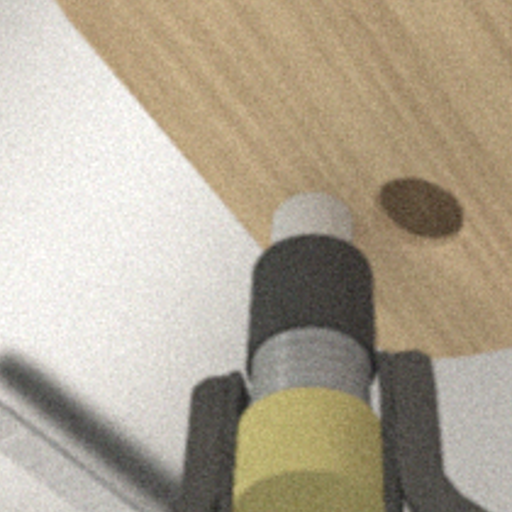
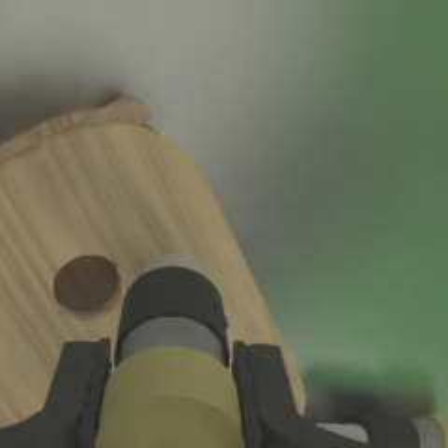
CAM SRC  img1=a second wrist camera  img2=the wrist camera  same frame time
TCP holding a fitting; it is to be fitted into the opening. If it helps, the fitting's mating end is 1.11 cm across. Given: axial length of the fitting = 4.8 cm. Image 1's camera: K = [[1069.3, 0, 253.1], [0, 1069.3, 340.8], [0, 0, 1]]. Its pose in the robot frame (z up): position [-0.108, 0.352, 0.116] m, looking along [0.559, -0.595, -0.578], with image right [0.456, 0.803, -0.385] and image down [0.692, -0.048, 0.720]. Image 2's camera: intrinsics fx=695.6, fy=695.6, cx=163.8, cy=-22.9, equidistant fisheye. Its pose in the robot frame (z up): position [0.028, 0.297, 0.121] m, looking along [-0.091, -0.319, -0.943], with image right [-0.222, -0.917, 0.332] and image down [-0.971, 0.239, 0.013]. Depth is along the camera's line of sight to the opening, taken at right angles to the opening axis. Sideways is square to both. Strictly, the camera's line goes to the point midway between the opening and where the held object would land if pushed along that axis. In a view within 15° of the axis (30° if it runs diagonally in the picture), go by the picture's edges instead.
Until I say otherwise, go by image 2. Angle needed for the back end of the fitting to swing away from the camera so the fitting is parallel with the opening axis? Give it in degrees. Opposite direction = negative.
12
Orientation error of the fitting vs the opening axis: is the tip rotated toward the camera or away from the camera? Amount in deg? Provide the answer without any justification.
away, 12 deg
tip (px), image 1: [312, 222]
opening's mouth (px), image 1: [418, 216]
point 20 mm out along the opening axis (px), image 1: [369, 323]
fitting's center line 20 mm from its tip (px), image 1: [311, 326]
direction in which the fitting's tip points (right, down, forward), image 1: [0.04, -0.73, 0.68]
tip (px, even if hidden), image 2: [173, 281]
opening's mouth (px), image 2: [88, 287]
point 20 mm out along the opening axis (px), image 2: [121, 343]
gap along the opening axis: 2.5 mm
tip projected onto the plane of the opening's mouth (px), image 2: [168, 275]
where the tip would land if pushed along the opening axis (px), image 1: [319, 210]
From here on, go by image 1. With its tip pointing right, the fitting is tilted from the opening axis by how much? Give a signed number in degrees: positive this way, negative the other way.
-18
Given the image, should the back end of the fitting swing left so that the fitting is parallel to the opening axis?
yes
